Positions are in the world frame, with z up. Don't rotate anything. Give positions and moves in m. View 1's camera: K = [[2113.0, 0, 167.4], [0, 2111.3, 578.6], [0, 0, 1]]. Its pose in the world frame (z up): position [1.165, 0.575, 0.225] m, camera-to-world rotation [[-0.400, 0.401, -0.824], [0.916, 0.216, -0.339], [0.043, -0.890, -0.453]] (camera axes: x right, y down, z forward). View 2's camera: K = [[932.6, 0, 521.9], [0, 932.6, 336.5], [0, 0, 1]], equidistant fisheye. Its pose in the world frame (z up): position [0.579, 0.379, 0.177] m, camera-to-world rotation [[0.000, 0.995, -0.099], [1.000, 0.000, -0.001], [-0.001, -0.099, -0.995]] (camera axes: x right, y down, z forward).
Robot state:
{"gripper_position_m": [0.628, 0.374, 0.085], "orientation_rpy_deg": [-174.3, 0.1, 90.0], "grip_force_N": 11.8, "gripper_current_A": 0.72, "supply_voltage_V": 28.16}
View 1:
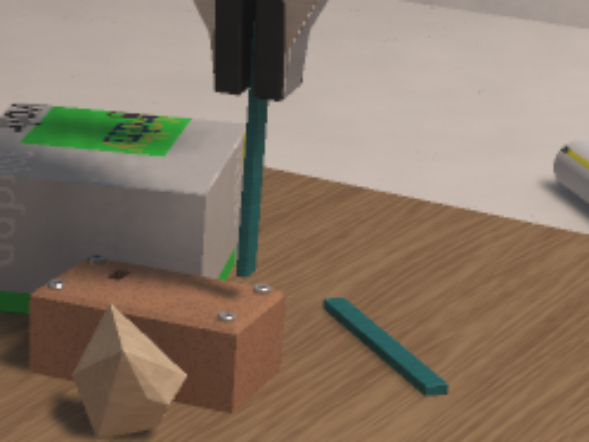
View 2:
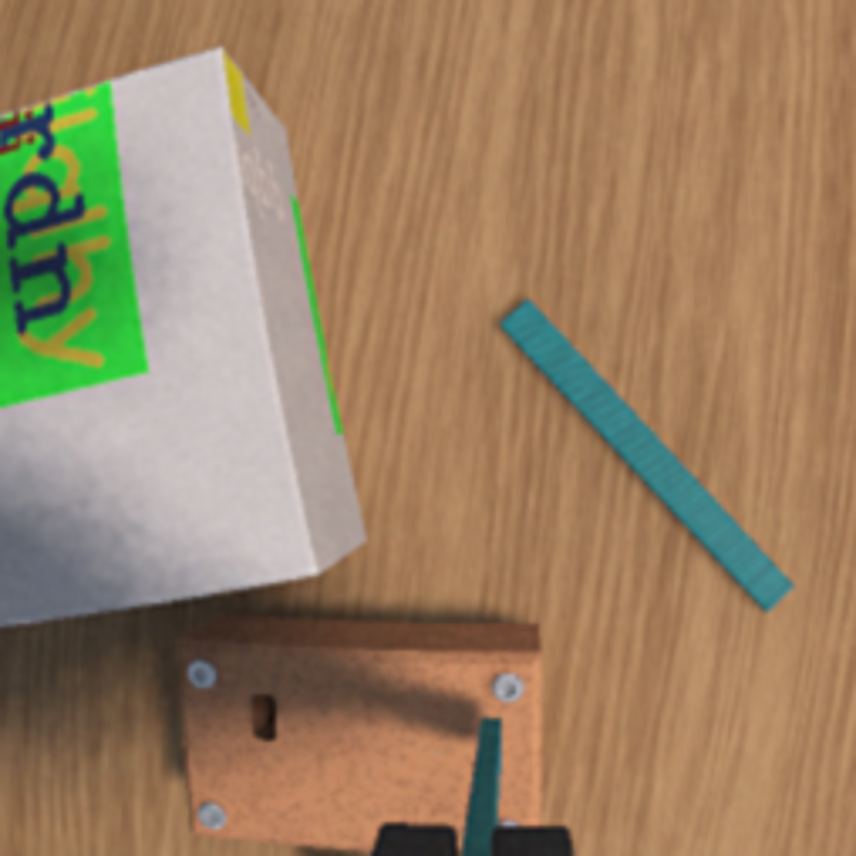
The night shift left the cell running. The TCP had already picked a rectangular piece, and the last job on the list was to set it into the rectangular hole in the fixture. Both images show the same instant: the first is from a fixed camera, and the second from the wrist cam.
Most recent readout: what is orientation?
[-174.3, 0.1, 90.0]
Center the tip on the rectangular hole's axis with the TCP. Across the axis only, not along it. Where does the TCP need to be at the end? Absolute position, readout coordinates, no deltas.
[0.628, 0.335, 0.085]
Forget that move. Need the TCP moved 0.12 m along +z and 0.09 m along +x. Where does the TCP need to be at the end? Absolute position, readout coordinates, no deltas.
[0.718, 0.374, 0.205]
